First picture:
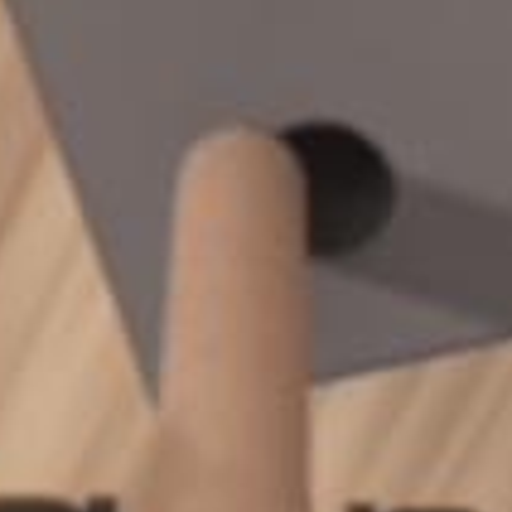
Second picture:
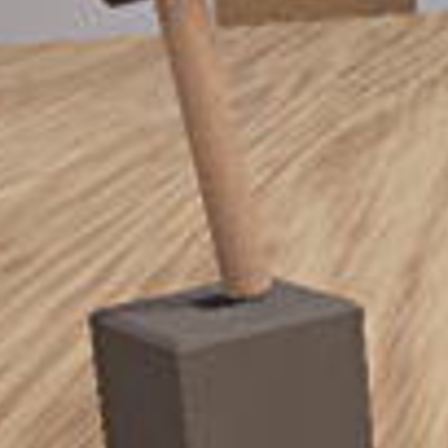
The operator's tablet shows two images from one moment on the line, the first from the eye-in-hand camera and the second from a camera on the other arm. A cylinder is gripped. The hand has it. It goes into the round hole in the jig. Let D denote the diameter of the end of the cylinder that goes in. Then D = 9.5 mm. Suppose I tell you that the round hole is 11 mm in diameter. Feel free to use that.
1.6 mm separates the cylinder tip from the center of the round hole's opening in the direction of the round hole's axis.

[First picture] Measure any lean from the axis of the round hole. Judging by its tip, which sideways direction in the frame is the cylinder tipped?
Left
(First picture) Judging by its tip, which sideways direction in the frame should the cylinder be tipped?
Right
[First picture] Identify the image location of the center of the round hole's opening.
[322, 192]
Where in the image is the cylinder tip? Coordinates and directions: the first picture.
[240, 187]
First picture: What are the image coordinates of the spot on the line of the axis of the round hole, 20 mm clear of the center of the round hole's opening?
[290, 298]
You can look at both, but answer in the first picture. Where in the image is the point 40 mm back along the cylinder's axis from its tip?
[233, 431]
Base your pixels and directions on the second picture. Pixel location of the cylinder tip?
[248, 289]
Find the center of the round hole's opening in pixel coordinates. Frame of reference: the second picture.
[218, 301]
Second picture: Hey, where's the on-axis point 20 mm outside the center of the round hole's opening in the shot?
[208, 200]
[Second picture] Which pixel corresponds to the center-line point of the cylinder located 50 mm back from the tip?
[188, 35]
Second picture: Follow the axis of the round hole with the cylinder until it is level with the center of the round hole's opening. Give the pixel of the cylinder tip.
[249, 297]
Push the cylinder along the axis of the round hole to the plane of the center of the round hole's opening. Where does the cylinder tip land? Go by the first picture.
[243, 179]
